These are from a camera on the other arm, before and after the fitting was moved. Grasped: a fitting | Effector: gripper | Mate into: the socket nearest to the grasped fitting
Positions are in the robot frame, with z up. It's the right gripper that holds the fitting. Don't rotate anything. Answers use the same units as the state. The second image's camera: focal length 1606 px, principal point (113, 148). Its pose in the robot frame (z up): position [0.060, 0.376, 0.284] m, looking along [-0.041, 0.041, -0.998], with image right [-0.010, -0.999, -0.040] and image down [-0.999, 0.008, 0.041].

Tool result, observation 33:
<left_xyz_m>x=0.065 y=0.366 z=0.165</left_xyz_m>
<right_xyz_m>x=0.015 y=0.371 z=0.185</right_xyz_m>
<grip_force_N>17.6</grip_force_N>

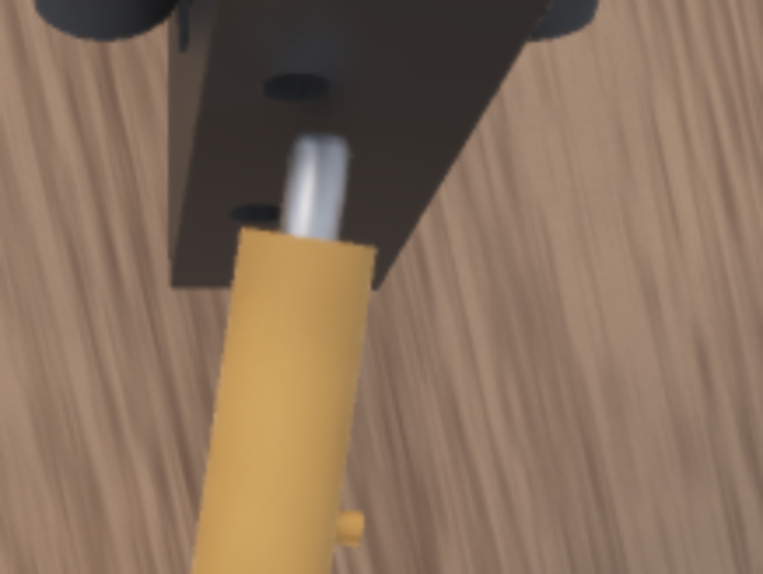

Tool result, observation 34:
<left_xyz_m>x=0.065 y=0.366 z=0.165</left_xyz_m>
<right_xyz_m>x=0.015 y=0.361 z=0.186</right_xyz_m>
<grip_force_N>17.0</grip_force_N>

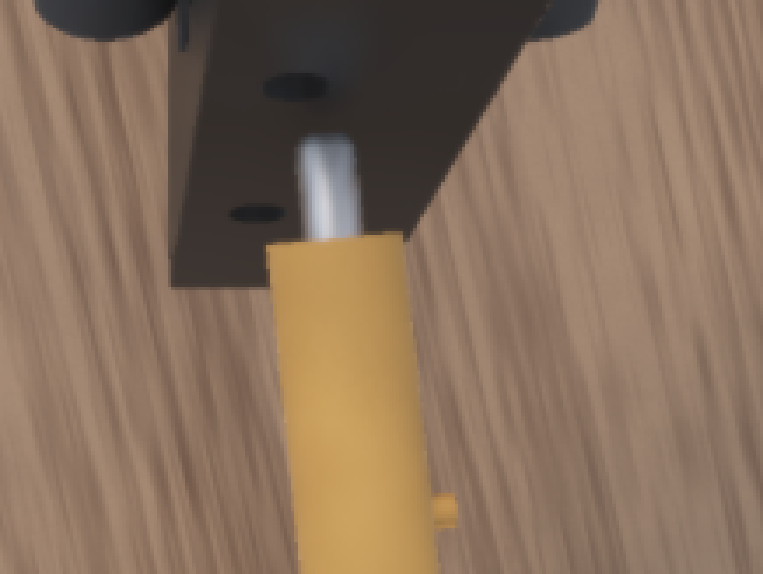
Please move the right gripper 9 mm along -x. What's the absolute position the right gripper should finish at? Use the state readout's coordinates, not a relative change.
x=0.006 y=0.361 z=0.186
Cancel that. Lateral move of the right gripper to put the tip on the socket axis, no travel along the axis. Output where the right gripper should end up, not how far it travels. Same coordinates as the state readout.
x=0.017 y=0.363 z=0.190
